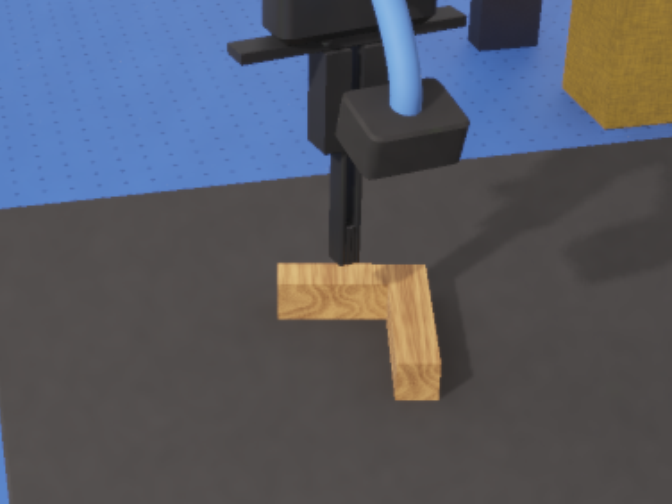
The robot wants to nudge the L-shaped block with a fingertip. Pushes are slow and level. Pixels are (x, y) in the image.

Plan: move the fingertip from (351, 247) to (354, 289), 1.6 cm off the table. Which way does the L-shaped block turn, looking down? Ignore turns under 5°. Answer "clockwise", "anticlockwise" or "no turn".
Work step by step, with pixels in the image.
In the image, it goes mostly down.
The center of mass is at (380, 314). Projected to the push's height, it's at (380, 306).
The push's line passes left of the center of mass.
Pushing down, left of the center of mass, turns it counterclockwise.
Answer: anticlockwise
